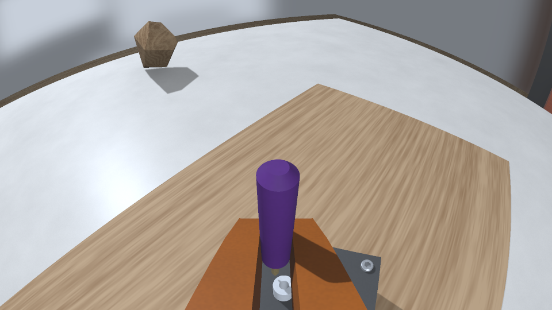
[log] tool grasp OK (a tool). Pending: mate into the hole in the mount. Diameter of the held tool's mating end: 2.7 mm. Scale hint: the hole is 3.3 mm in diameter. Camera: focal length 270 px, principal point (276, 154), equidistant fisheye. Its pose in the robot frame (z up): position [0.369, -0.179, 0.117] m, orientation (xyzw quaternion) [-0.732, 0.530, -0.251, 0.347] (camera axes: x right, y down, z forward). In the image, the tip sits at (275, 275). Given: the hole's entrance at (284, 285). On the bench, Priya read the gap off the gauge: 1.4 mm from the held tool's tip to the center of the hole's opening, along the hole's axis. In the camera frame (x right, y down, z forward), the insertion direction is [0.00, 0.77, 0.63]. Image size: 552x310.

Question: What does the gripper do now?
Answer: Swing the tool's top 3° to the far side, pivoting on its tip. Move the tool 0.3 cm right and 0.3 cm to the near side. Then push it straight in.
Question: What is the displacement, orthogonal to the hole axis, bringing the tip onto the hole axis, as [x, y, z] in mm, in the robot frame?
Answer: [-2.0, -3.7, 0.0]
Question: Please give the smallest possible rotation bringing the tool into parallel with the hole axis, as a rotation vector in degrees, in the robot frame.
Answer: [-2, 3, 0]
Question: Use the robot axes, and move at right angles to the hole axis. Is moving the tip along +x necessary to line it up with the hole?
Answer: no
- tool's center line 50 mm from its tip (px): (278, 173)
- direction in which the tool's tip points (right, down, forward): [-0.01, 0.73, 0.68]
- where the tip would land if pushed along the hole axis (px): (275, 277)
